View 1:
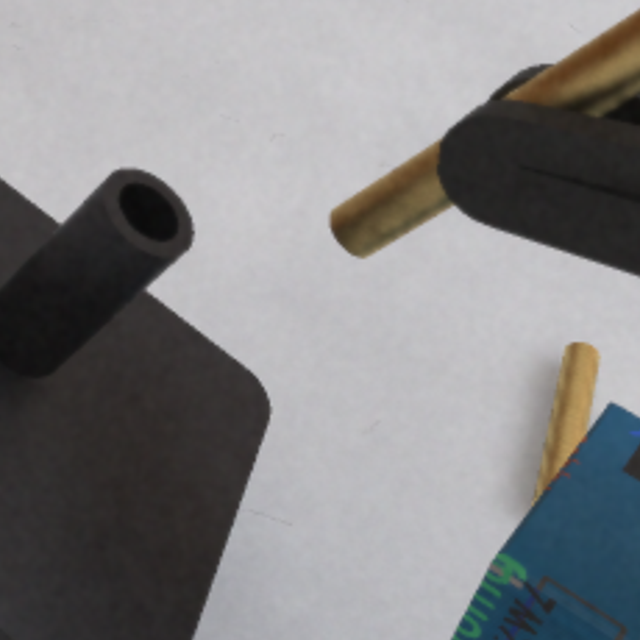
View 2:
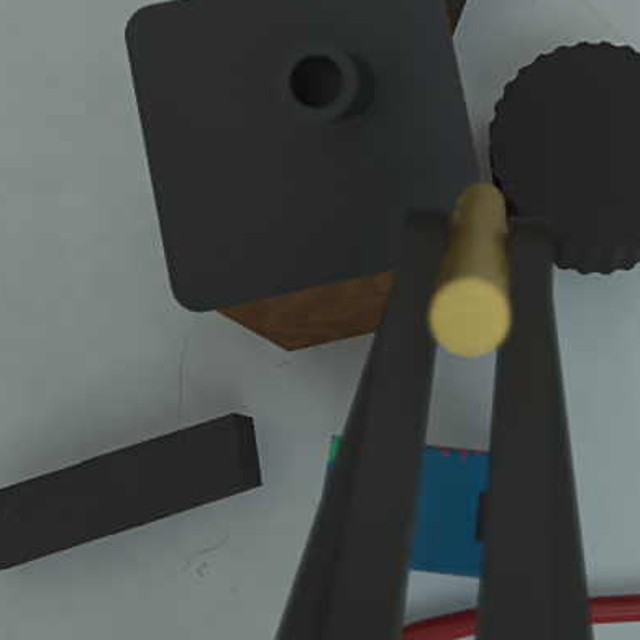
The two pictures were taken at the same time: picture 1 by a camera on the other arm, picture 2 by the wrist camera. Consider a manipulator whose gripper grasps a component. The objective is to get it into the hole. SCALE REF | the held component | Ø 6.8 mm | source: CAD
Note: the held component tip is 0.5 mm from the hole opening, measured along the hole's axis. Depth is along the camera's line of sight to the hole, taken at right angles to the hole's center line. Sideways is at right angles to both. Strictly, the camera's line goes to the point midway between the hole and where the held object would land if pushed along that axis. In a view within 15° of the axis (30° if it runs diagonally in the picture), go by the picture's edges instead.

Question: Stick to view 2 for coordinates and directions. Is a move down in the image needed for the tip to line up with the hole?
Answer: No
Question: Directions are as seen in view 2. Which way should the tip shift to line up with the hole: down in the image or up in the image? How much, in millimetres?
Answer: Up, 17.8 mm
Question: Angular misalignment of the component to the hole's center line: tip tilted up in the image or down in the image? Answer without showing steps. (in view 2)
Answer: Up
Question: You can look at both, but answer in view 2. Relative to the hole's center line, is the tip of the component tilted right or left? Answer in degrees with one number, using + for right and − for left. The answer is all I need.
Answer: 3
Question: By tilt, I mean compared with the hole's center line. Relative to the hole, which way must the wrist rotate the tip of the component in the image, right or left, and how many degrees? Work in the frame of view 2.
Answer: Left, 3 degrees
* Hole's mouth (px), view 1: x=148, y=211
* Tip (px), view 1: x=352, y=231
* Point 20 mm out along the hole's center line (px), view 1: x=261, y=102
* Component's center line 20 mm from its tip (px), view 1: x=483, y=149
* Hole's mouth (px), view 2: x=316, y=81
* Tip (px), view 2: x=480, y=206
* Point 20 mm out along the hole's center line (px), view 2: x=287, y=76
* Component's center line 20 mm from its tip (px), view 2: x=477, y=242
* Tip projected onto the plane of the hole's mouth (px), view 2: x=480, y=206
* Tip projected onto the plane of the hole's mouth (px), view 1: x=349, y=234
